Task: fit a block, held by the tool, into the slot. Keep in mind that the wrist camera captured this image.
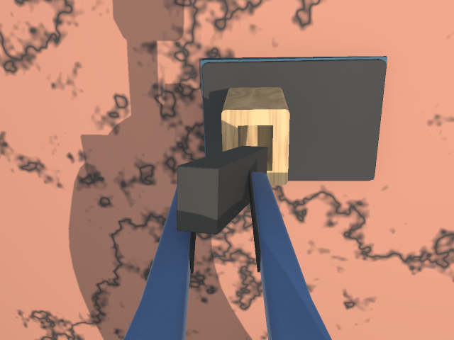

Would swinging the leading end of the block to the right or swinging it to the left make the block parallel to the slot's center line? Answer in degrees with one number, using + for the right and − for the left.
-11
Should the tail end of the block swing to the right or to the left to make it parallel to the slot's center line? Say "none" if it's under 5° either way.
right
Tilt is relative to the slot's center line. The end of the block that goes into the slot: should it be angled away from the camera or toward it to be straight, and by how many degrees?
Toward the camera, 14°
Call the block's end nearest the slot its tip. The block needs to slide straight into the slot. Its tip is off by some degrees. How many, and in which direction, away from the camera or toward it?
14 degrees, away from the camera.
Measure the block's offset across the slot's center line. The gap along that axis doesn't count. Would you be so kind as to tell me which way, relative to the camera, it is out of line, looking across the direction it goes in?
Away from the camera
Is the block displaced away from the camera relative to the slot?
Yes
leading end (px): [254, 166]
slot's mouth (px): [255, 148]
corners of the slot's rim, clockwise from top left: [237, 125], [273, 125], [272, 170], [238, 171]
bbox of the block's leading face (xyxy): [241, 145, 267, 186]
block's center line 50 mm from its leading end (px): [222, 185]
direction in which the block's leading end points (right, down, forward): [0.25, -0.12, 0.96]
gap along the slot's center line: 11.5 mm
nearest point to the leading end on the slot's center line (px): [255, 157]
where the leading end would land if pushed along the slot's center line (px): [254, 156]
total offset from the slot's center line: 3.9 mm
